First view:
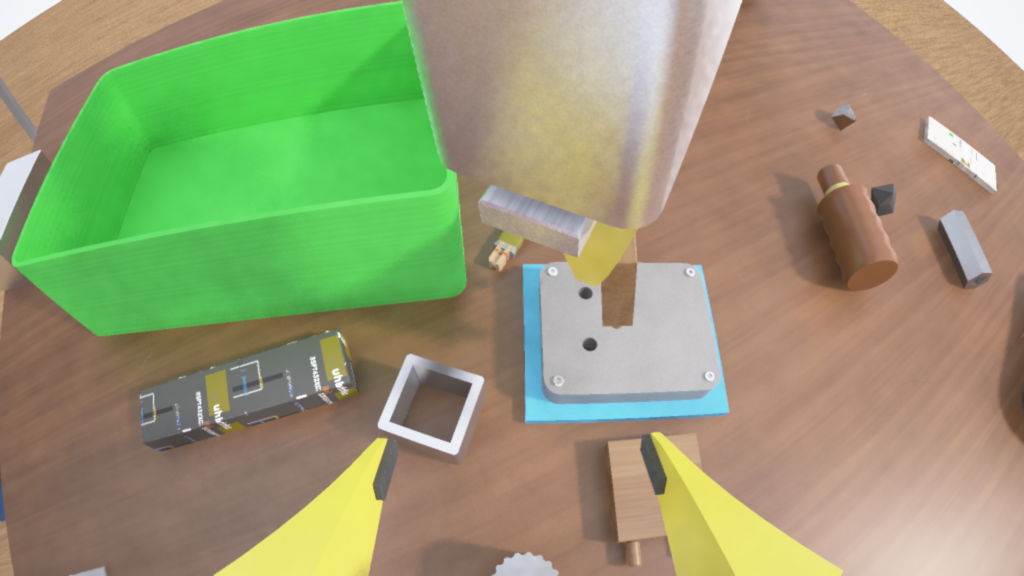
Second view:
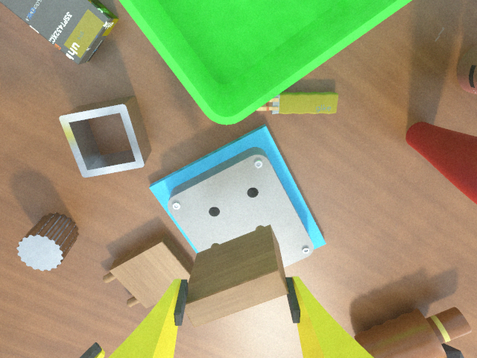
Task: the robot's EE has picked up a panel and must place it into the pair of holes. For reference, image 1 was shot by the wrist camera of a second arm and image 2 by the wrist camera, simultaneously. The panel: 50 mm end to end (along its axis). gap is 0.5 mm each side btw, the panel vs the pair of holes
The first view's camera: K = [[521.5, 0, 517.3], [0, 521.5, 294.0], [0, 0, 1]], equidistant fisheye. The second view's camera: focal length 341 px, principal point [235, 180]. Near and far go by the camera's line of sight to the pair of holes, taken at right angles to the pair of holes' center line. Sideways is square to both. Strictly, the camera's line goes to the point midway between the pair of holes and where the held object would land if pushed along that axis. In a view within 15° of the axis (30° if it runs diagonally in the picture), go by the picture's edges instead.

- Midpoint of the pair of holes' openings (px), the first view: [587, 318]
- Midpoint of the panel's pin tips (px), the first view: [616, 294]
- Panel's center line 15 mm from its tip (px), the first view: [616, 273]
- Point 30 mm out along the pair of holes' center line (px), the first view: [598, 280]
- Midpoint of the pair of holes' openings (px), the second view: [233, 202]
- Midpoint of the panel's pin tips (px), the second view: [238, 238]
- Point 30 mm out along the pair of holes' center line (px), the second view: [236, 232]
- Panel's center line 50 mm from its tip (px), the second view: [234, 299]
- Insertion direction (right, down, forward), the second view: [-0.05, -0.41, 0.91]
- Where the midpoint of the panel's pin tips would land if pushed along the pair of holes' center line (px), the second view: [235, 214]
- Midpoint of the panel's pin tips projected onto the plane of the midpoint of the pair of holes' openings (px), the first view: [605, 323]
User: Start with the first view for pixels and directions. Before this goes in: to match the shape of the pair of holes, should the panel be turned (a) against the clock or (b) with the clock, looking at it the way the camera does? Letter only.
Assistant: a
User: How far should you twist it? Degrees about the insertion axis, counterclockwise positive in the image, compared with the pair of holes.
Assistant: +4
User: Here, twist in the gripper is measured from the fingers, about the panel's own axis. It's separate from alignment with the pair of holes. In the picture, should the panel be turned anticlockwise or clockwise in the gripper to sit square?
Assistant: clockwise
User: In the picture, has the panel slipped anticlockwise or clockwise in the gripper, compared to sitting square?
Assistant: anticlockwise
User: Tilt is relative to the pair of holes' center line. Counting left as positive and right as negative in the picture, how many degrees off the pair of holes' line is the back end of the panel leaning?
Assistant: 10°
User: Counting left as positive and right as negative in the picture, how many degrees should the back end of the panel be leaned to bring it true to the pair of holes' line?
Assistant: -10°
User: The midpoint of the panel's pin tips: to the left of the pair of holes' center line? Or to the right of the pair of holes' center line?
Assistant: Right
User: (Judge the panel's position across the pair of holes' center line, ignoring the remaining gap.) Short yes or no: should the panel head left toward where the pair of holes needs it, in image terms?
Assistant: Yes
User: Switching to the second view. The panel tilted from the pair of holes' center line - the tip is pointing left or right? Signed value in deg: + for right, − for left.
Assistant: 4
